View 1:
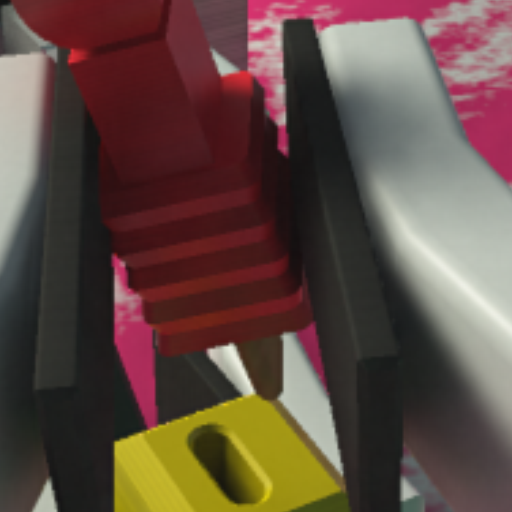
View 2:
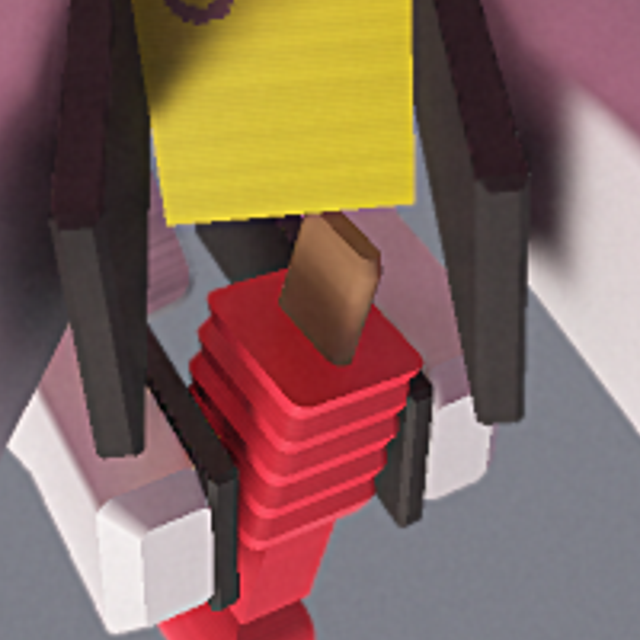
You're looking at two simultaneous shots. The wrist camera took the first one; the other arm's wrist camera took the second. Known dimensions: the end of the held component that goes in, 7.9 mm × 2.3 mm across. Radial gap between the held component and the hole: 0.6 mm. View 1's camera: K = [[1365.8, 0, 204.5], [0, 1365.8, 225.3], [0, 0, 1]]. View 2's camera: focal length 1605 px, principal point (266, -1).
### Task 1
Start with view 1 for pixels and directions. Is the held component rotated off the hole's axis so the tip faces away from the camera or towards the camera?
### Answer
away
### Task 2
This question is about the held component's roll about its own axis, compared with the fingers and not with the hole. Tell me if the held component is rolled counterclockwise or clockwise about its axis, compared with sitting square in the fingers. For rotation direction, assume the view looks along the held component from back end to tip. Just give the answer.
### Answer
clockwise
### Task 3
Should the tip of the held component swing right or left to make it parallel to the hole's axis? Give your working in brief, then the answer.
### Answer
Tip at (272, 371)
30 mm back along its center line: (148, 68)
If it were straight, that would be at (289, 41)
The difference has a component of 139.4 px left
At about 14.58 px/mm, that's 139.4 / 14.58 = 9.6 mm
Its back end leans asin(9.6 / 30) = 19° that way, so its tip points right
Final answer: left
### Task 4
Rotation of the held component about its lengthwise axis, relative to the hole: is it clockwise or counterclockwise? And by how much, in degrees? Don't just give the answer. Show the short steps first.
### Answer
Across its tip, its midline runs from (261, 373) to (283, 369)
Matched to the hole, that would run from (262, 377) to (281, 365)
So it's rolled about 31° clockwise
Final answer: 31° clockwise
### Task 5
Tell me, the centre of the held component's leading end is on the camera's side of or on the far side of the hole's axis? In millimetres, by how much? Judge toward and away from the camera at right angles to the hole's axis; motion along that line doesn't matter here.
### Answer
3.8 mm to the far side
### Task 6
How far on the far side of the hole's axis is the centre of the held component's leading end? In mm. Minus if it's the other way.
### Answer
+3.8
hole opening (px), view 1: (228, 463)
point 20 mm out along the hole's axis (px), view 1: (234, 269)
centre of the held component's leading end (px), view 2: (347, 230)
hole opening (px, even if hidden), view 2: (272, 149)
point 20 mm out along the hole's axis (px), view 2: (290, 340)
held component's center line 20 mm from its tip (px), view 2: (281, 432)
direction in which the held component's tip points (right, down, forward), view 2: [0.23, -0.84, -0.49]
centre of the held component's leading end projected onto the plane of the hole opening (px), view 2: (342, 158)
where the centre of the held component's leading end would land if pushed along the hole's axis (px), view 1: (269, 433)
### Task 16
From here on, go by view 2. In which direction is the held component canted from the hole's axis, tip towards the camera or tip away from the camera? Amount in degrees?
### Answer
7° away
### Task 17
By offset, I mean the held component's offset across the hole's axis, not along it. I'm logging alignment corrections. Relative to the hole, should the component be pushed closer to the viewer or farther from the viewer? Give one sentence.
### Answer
It should be pushed farther from the viewer.
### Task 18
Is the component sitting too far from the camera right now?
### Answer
No
